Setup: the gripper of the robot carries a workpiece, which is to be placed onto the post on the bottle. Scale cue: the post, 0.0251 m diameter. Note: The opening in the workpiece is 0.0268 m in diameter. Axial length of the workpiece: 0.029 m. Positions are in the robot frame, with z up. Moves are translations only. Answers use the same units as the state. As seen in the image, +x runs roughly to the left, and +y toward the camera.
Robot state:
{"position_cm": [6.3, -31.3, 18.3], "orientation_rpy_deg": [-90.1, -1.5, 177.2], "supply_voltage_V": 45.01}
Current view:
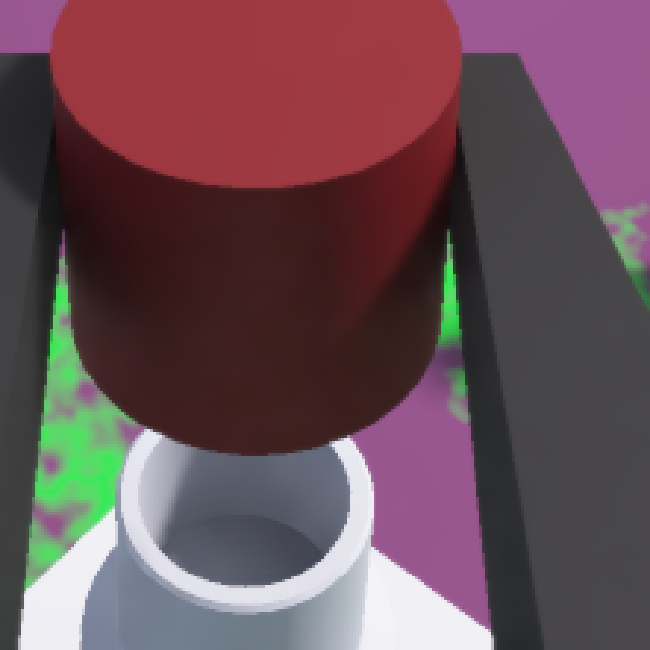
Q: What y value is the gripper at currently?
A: -31.3 cm
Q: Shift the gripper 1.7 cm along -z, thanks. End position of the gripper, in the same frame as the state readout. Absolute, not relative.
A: [6.3, -31.3, 16.6]
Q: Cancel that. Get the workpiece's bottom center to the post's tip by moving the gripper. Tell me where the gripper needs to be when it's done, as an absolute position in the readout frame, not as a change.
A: [6.3, -31.8, 15.1]
